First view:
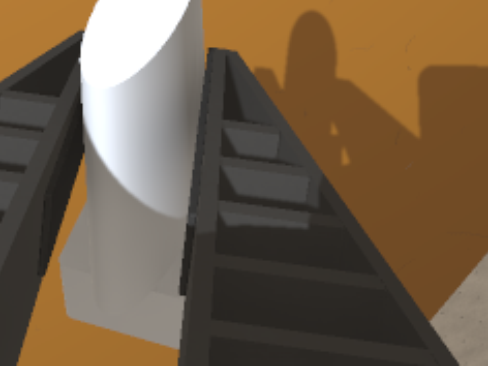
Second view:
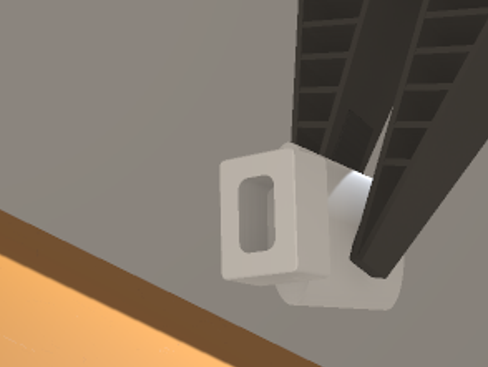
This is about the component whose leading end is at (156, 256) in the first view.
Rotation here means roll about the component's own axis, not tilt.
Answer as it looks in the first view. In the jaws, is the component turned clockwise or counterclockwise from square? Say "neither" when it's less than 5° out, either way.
clockwise
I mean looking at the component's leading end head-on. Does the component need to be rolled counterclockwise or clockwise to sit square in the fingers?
clockwise
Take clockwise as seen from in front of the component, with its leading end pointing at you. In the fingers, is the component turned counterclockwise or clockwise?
counterclockwise
